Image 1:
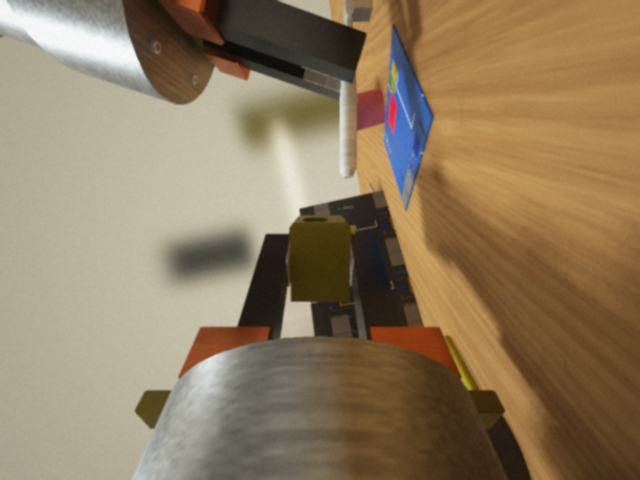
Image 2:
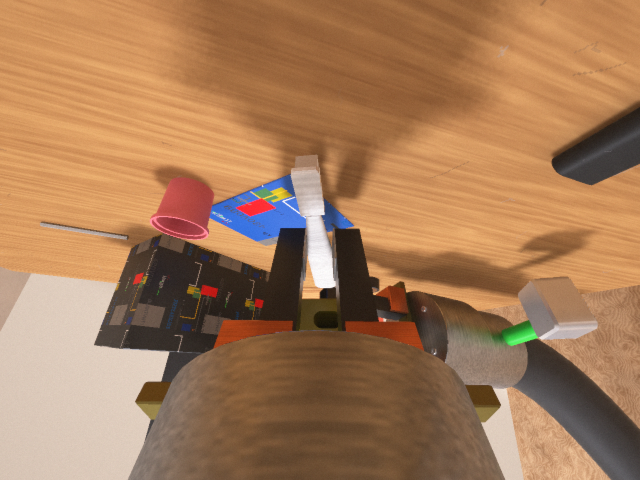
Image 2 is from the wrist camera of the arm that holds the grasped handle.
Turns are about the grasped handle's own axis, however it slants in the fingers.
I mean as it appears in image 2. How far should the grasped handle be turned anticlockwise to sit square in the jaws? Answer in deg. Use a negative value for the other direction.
0.0
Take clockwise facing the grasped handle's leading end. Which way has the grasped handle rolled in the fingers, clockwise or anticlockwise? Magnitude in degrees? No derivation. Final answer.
0.0°
